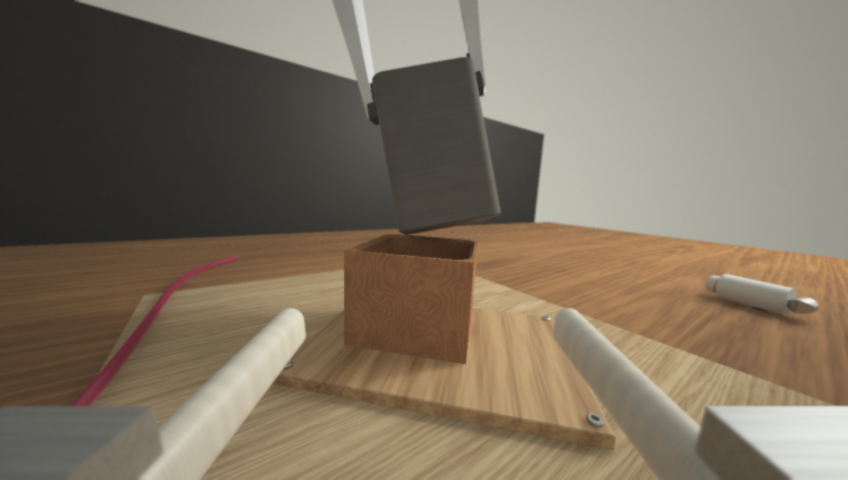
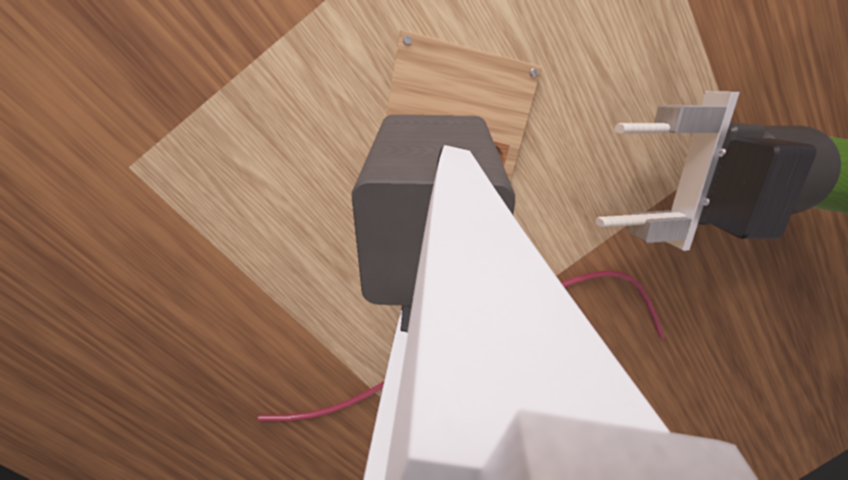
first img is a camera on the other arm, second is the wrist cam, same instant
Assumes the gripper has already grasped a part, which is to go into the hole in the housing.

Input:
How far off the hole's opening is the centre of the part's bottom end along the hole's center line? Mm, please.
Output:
10.8 mm

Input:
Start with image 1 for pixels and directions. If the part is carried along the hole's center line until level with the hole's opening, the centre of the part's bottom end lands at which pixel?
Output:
(446, 242)

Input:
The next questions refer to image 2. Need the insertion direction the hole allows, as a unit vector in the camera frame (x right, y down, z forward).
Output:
[-0.15, -0.34, 0.93]

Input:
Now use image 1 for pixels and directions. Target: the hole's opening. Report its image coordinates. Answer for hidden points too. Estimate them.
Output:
(421, 244)

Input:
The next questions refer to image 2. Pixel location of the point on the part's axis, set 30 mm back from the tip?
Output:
(432, 187)

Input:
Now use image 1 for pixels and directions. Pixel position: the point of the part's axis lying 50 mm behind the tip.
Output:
(433, 150)

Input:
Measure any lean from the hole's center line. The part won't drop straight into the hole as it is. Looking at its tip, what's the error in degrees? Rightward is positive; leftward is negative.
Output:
+13°

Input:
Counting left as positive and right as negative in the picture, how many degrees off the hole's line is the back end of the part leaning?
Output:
13°

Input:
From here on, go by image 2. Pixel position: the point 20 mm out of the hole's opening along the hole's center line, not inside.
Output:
(454, 195)

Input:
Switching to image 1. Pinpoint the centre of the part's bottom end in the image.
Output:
(447, 226)

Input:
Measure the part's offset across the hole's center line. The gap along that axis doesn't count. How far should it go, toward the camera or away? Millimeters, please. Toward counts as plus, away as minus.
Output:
+11.6 mm

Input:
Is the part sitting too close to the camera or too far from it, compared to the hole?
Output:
Too far

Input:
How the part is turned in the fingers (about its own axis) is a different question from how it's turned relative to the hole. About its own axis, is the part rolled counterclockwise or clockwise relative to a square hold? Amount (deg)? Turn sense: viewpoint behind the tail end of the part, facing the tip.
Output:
Counterclockwise, 12°

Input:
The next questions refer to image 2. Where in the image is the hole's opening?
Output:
(447, 188)

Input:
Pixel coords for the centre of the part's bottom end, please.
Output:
(433, 165)

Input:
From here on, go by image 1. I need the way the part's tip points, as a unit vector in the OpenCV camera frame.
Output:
[0.18, 0.98, -0.01]

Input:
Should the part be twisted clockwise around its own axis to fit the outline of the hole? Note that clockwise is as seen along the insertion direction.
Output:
Yes

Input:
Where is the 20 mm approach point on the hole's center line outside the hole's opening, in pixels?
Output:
(422, 212)

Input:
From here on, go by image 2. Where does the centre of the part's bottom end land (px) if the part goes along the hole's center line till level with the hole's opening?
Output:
(430, 162)

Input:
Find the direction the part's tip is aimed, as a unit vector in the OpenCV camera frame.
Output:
[0.03, -0.54, 0.84]

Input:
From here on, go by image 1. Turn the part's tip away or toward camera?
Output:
away

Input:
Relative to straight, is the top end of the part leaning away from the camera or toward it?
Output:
It leans 10 degrees away from the camera.

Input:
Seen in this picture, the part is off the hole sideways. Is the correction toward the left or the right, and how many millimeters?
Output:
Toward the left, 15.9 mm

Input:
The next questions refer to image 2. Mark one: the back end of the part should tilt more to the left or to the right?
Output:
right

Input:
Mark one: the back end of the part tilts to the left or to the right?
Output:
left

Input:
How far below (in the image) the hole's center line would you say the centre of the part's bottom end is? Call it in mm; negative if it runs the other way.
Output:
-16.3

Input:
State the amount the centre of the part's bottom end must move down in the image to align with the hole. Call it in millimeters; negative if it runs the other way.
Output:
+16.3
